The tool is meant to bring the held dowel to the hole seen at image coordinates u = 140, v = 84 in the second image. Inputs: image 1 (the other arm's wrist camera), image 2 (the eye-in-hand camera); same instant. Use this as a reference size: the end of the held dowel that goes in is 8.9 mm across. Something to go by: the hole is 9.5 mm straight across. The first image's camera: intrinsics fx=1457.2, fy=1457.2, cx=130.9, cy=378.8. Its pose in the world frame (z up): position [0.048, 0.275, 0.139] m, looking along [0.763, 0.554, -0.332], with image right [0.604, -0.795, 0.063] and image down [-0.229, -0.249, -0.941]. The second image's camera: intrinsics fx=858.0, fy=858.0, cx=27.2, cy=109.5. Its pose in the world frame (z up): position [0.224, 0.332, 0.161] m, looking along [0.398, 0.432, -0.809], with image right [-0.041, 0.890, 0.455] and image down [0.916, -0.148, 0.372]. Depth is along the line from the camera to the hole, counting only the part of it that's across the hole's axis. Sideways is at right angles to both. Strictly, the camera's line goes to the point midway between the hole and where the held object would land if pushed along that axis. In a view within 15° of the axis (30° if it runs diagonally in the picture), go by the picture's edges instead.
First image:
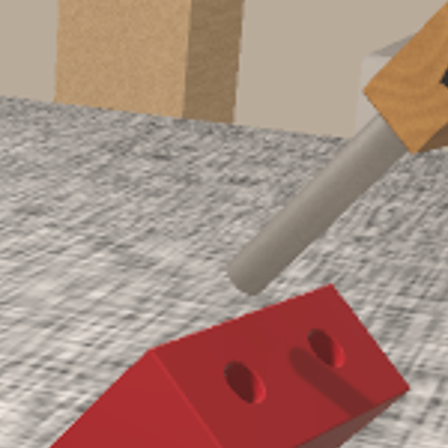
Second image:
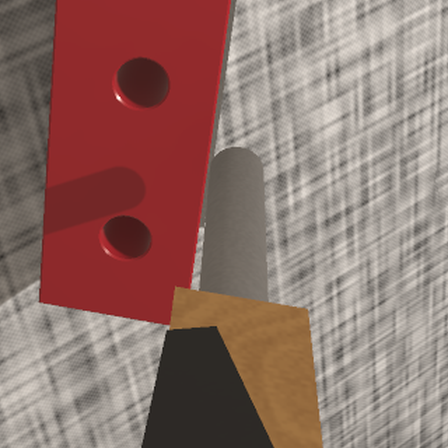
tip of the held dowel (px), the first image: (243, 278)
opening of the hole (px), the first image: (245, 382)
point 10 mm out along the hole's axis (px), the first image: (276, 353)
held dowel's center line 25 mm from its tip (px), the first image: (323, 199)
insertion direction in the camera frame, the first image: [-0.56, 0.56, 0.61]
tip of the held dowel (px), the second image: (236, 170)
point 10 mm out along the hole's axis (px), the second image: (134, 105)
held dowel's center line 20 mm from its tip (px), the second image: (234, 229)
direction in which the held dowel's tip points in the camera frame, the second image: [0.23, -0.38, 0.90]
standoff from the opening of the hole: 7.2 mm
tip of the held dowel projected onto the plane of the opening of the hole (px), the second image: (237, 152)
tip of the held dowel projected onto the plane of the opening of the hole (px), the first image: (222, 299)
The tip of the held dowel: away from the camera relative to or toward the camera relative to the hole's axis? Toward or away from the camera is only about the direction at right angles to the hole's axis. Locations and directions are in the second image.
away
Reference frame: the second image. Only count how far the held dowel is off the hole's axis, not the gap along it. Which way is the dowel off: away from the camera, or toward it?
away
